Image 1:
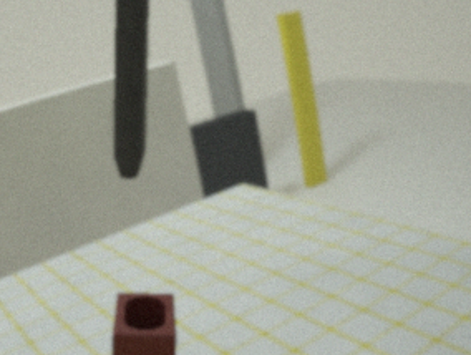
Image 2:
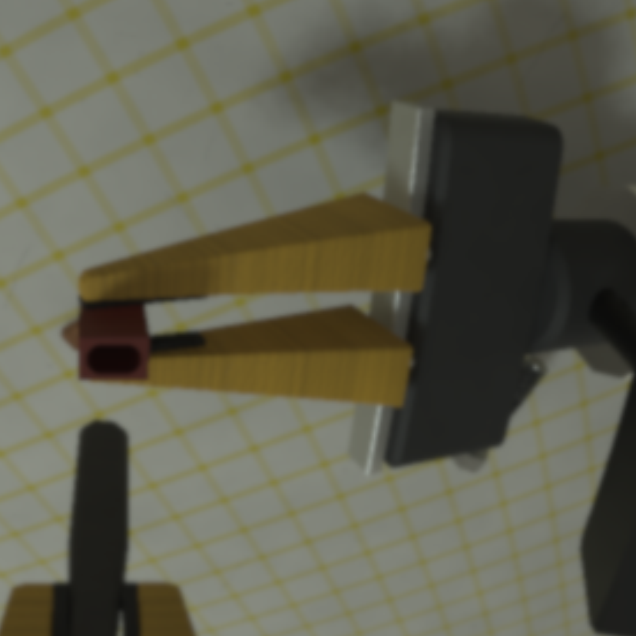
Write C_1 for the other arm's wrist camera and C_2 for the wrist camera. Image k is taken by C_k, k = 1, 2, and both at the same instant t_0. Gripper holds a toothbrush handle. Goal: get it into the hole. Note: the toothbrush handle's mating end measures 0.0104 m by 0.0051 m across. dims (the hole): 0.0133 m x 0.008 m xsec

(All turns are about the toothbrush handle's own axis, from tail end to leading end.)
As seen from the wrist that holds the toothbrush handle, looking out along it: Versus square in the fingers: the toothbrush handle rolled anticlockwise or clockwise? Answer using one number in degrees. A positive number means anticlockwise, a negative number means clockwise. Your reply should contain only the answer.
-6
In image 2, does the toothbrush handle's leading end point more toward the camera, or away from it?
away
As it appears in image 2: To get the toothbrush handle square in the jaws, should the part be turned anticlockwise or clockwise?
anticlockwise
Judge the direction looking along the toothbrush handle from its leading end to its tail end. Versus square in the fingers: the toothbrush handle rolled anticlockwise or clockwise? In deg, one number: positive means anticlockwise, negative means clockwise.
6
